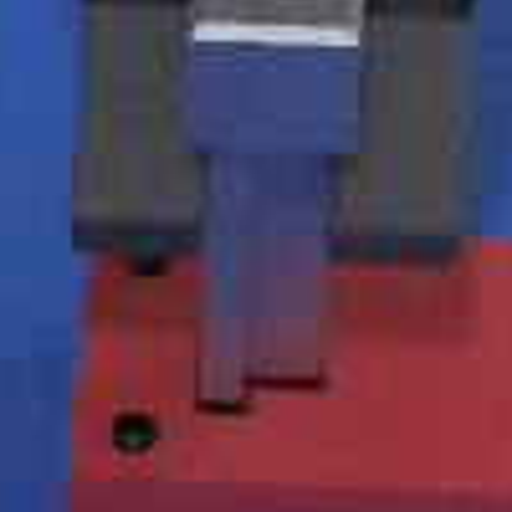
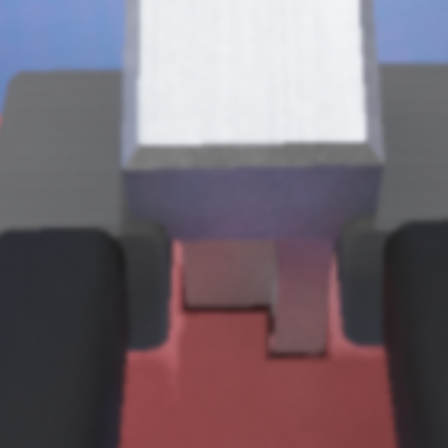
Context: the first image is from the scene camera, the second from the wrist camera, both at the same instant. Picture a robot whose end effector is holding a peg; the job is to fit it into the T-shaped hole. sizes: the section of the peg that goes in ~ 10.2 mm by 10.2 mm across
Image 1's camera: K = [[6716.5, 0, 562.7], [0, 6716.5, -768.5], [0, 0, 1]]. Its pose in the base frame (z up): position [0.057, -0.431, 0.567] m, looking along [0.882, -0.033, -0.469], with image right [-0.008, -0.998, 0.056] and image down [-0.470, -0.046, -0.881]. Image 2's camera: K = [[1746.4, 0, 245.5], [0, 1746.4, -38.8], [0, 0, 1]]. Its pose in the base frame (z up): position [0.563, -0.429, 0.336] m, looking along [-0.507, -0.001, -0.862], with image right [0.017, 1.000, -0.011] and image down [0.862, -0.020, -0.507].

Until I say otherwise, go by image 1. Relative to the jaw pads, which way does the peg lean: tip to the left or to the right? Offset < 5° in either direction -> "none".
none
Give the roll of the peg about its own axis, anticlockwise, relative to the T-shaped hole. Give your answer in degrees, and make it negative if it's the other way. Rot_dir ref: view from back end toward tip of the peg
0
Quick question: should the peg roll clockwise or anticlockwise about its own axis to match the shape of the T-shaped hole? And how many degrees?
0°
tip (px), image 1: [261, 370]
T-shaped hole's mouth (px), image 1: [262, 373]
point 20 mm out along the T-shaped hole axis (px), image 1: [270, 183]
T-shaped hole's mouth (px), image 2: [253, 287]
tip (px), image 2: [254, 289]
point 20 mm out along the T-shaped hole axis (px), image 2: [250, 181]
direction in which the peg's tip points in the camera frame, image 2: [0.01, 0.51, 0.86]
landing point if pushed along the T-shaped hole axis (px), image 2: [254, 290]
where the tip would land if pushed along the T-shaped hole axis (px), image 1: [261, 372]
